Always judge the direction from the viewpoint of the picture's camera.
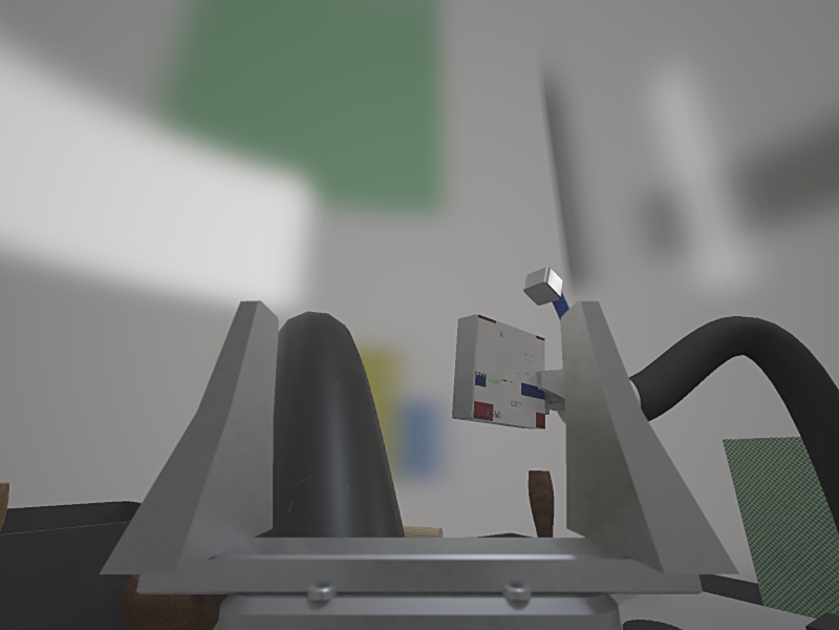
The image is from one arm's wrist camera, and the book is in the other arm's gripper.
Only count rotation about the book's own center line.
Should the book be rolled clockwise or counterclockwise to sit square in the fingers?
Counterclockwise

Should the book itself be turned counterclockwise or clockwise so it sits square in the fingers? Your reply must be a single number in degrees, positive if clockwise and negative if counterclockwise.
-5
